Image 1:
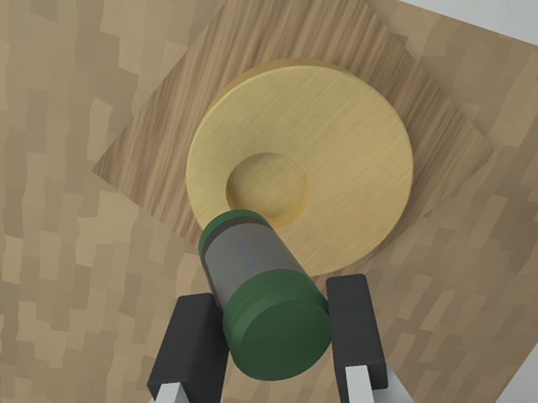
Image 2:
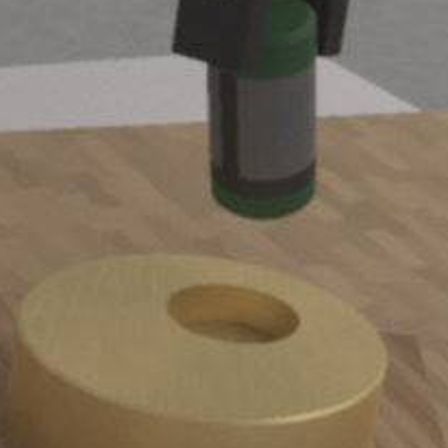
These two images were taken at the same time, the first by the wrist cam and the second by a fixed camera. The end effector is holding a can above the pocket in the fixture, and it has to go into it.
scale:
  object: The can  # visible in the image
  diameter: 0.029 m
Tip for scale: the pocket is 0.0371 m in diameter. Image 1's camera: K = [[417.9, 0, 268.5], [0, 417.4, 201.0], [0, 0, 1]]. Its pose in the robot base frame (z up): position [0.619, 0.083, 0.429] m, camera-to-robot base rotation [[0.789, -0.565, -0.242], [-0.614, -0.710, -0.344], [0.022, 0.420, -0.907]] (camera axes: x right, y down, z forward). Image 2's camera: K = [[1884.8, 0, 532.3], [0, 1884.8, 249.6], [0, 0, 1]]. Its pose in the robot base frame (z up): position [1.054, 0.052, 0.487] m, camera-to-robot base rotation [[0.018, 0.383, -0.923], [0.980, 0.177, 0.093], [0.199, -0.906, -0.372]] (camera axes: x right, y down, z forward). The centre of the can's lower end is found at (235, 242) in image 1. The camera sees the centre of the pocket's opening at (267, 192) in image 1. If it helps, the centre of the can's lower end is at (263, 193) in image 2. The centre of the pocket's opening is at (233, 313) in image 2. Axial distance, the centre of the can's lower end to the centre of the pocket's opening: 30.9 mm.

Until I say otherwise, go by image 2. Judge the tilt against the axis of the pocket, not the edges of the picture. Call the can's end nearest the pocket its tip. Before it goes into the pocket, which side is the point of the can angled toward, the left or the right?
It's angled toward the right.

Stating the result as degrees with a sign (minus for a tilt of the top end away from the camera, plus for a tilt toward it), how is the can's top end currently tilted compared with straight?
+14°

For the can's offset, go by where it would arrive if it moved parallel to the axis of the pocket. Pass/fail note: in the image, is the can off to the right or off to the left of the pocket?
Off to the right

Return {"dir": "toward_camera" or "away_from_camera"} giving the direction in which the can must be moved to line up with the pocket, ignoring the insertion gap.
{"dir": "toward_camera"}

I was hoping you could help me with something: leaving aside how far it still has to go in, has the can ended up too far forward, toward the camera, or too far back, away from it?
back
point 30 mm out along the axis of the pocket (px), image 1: (269, 224)
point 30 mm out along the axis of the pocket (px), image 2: (249, 214)
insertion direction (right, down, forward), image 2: [-0.20, 0.91, 0.37]
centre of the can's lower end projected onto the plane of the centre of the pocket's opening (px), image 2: (247, 293)
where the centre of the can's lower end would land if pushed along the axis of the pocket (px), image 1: (239, 207)
